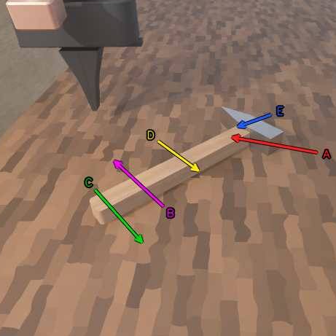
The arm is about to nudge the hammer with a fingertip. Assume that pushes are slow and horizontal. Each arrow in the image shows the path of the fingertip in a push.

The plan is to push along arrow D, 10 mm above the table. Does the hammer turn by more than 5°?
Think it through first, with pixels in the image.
The push goes from [158, 141] to [197, 170].
In the image, it goes mostly right.
The center of mass is at [243, 135].
The push's line passes below the center of mass.
Pushing right, below the center of mass, turns it counterclockwise.
Answer: Yes
